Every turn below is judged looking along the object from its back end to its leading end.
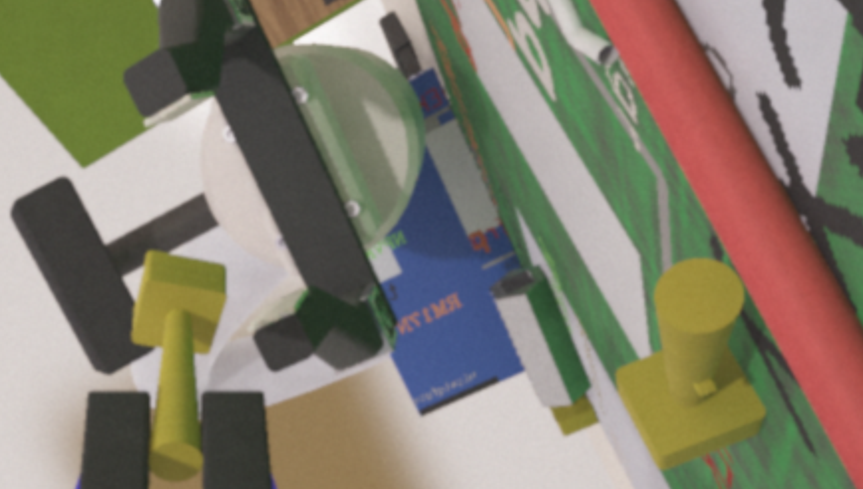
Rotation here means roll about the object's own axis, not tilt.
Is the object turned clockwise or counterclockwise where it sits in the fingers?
Clockwise
